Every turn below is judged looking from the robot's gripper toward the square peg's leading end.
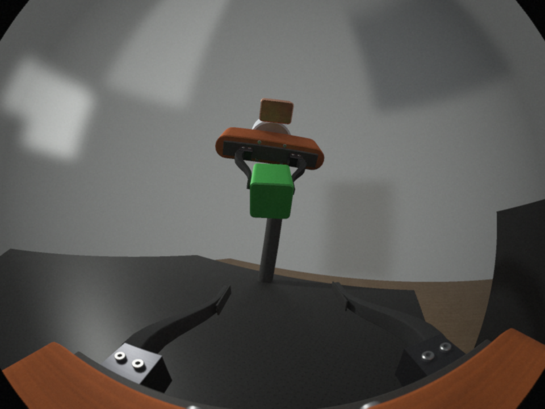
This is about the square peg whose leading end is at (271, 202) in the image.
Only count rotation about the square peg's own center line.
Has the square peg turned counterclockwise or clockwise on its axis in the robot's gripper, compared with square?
clockwise
